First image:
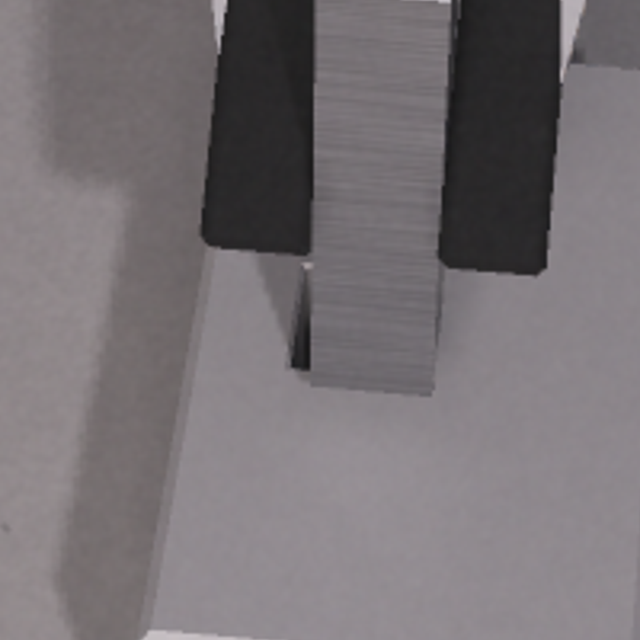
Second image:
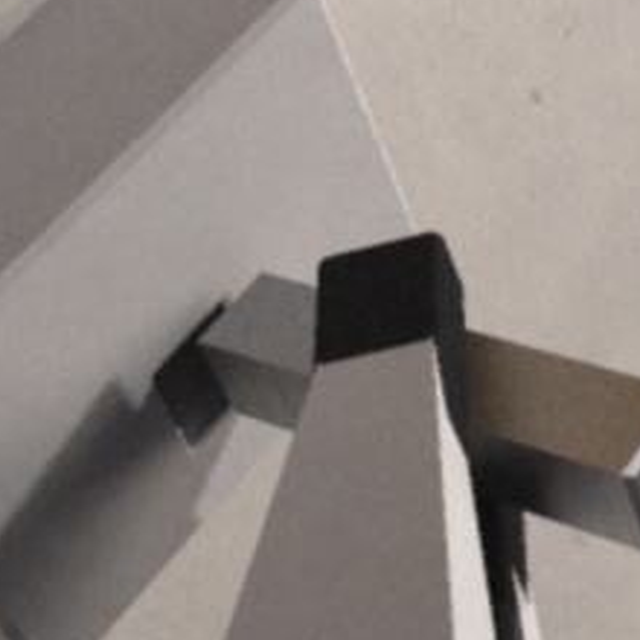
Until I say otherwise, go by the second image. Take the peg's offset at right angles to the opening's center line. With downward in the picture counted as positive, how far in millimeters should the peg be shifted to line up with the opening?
+3.4 mm
